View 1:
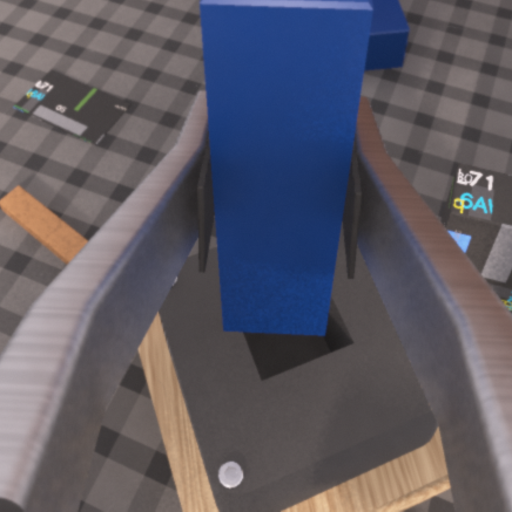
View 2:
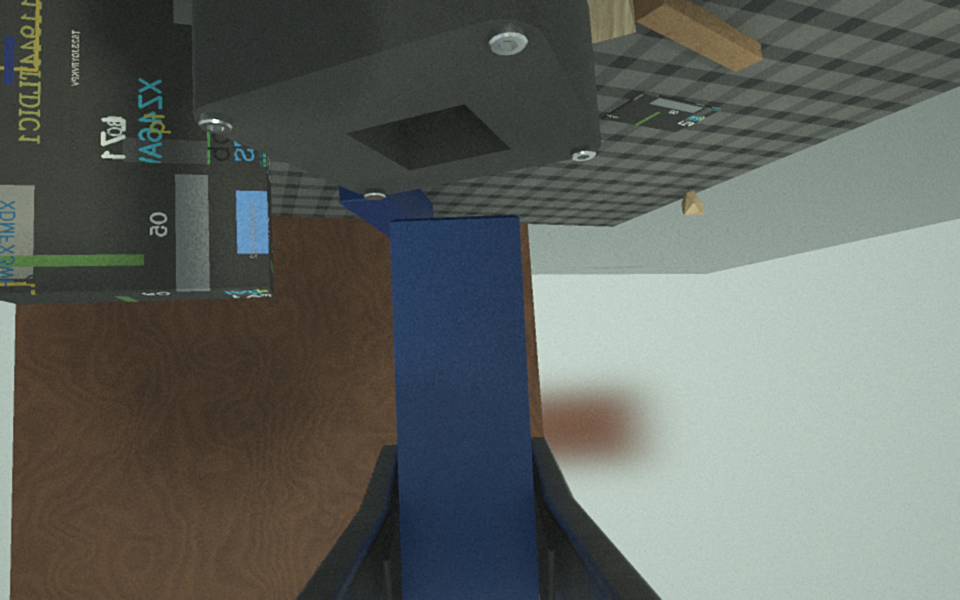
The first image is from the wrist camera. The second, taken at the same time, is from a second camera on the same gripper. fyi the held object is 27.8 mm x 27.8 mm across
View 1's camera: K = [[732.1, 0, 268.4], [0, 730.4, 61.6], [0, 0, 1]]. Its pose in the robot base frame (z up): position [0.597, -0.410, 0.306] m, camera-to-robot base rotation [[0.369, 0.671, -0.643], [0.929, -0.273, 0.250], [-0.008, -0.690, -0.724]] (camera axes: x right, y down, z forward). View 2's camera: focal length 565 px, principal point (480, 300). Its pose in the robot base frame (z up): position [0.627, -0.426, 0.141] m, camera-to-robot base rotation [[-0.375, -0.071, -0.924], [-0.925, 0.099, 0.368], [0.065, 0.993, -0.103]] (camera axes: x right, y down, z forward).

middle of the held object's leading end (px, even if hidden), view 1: (275, 287)
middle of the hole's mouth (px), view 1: (289, 316)
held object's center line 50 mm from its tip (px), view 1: (279, 185)
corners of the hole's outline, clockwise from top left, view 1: (227, 291), (313, 259), (354, 343), (261, 381)
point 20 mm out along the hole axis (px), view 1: (289, 286)
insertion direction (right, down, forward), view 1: [0.01, 0.69, 0.72]
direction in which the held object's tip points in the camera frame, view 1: [-0.01, 0.71, 0.70]
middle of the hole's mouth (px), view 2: (433, 141)
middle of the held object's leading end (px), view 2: (455, 229)
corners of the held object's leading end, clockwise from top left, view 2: (393, 219), (515, 214), (505, 237), (405, 241)
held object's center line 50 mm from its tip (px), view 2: (464, 442)
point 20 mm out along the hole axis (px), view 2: (437, 221)
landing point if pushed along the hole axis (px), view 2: (449, 138)
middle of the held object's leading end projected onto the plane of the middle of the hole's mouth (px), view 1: (275, 321)
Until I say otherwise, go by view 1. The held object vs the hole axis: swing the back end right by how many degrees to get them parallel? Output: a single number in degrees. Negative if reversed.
-1.1
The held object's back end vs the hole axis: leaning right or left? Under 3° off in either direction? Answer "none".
none
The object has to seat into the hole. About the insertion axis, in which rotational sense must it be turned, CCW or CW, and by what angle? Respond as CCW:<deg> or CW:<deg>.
CCW:24.0
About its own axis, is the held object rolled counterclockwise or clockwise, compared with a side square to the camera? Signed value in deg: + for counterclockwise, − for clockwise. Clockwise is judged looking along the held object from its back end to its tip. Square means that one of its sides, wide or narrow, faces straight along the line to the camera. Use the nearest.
0.0
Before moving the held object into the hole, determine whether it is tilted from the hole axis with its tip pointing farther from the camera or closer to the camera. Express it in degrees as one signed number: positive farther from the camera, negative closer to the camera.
-1.6
